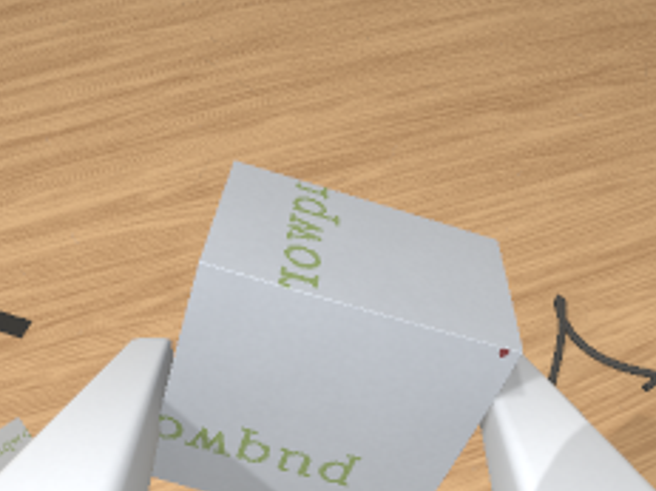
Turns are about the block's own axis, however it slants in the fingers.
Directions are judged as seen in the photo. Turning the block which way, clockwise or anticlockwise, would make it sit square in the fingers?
anticlockwise
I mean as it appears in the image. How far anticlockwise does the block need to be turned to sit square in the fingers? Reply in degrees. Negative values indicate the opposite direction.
17.1
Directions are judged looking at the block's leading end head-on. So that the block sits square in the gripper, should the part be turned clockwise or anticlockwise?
clockwise
